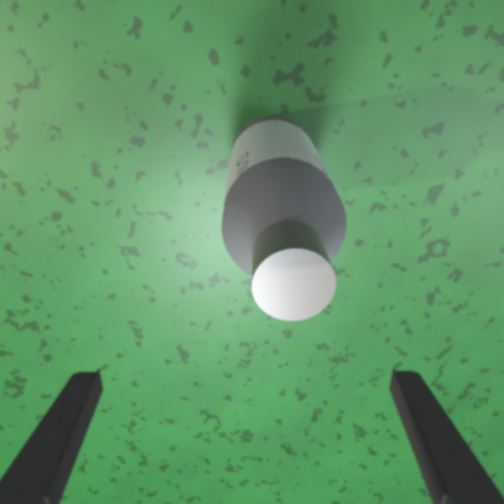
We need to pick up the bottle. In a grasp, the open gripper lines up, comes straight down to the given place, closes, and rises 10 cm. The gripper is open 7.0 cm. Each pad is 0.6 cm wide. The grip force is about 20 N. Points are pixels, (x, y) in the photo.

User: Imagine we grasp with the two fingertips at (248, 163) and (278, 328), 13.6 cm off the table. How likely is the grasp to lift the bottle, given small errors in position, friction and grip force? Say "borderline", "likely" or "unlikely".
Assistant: borderline
